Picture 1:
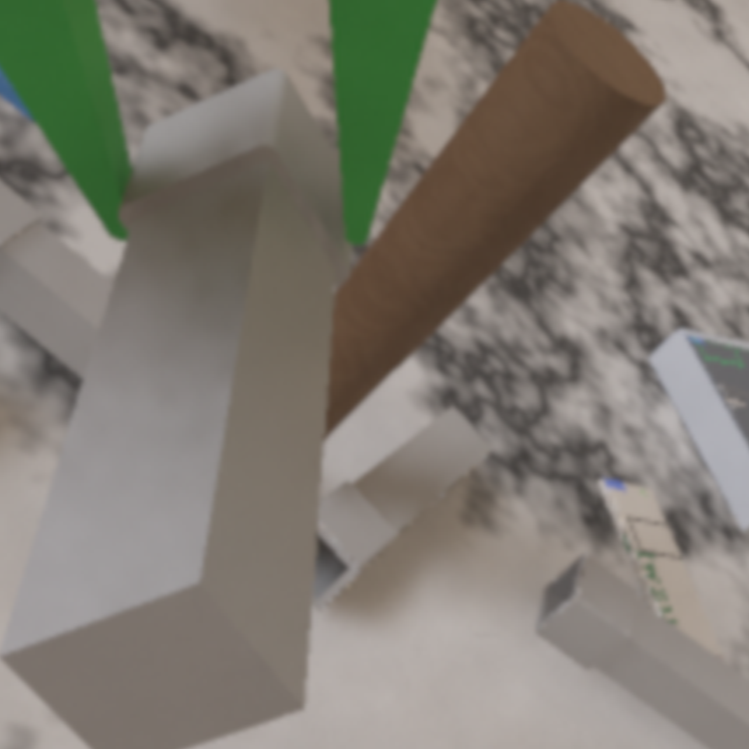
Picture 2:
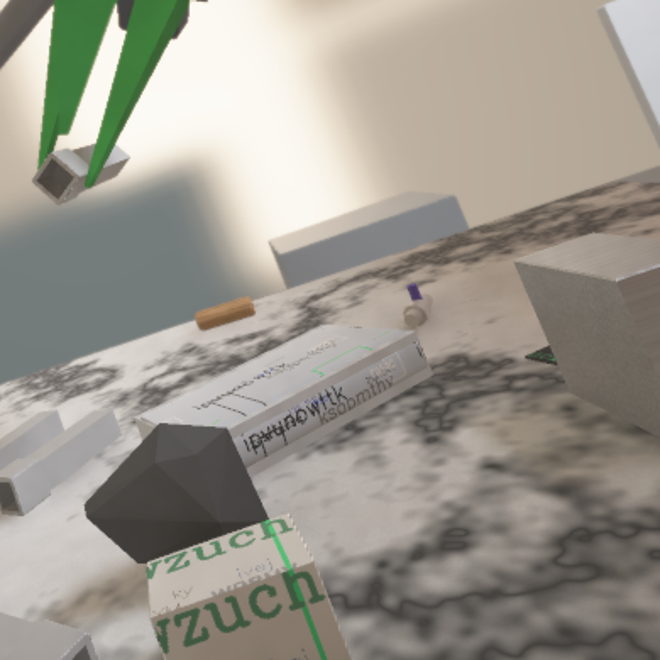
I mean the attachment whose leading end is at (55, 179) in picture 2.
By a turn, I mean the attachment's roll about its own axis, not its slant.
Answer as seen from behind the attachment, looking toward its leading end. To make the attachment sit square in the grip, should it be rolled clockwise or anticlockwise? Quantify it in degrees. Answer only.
Clockwise, 26°
